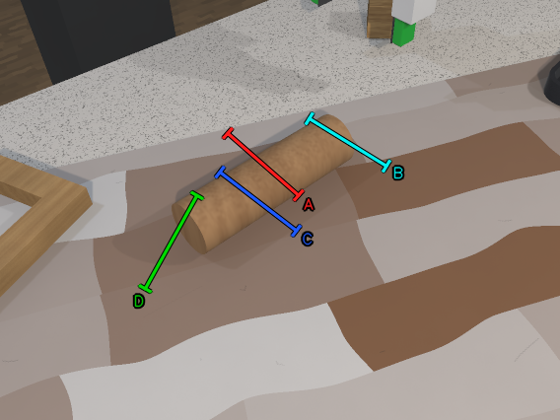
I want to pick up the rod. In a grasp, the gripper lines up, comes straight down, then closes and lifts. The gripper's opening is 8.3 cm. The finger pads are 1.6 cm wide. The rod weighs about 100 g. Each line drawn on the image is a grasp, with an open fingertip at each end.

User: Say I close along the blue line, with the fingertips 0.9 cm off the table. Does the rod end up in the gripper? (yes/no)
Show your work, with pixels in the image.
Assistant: Open fingertips: [219, 172] and [296, 230]
Way in: clear.
The fingers overlap it by 3.0 cm from their tips.
Width at the pads: 3.9 cm
Once gripped, the pads press on it head-on.
Weight: about 100 g
Center of mass: [267, 180], 1.2 cm horizontally from the middle of where it's gripped
The pads can hold that.
Answer: yes
